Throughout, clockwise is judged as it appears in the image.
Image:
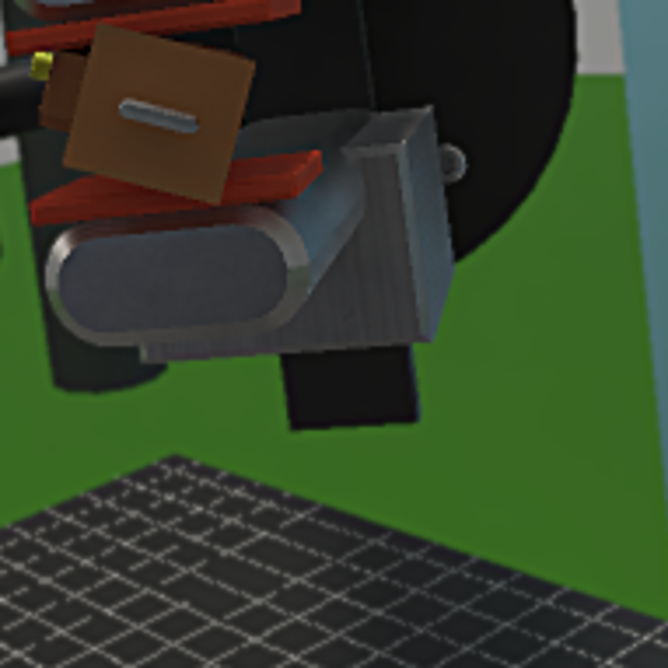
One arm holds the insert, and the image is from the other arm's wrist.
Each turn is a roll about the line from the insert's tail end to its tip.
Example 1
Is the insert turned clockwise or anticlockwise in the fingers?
clockwise

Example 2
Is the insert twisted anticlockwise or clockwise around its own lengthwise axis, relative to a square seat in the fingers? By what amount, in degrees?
22.3° clockwise

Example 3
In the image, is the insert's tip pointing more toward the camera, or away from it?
toward
